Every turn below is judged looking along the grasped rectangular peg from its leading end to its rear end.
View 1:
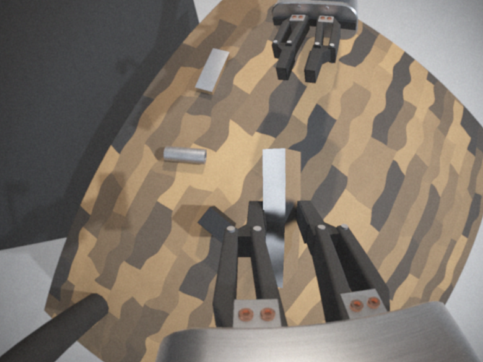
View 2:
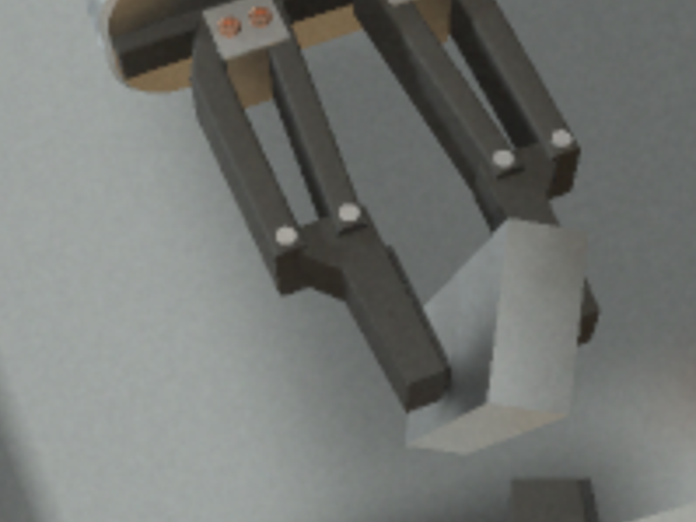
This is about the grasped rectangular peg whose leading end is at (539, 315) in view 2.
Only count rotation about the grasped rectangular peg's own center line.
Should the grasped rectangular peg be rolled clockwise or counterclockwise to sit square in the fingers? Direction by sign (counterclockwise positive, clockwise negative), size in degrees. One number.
29

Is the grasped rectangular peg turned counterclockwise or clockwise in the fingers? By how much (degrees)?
Clockwise, 29 degrees
